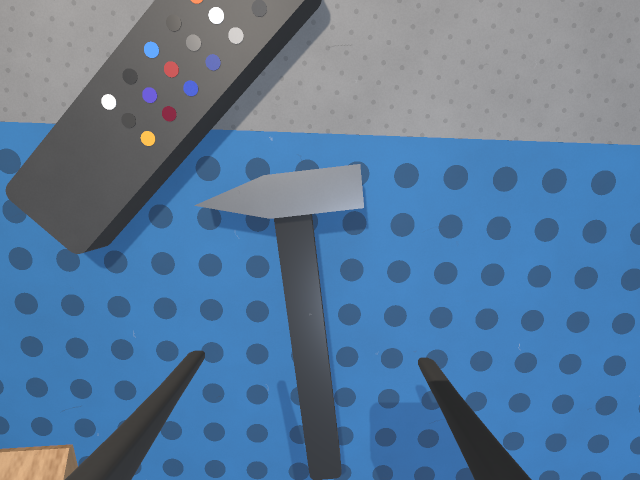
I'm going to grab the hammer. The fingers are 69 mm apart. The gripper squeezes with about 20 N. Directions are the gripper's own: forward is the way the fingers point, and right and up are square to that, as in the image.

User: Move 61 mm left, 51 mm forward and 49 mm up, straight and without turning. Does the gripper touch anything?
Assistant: No

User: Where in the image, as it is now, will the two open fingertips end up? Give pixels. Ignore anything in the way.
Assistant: (107, 192) and (259, 197)

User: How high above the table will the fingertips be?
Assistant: 35 mm

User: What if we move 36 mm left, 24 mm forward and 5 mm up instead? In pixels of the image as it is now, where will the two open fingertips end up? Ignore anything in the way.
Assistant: (135, 309) and (310, 314)

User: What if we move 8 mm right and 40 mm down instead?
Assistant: (230, 463) and (430, 469)
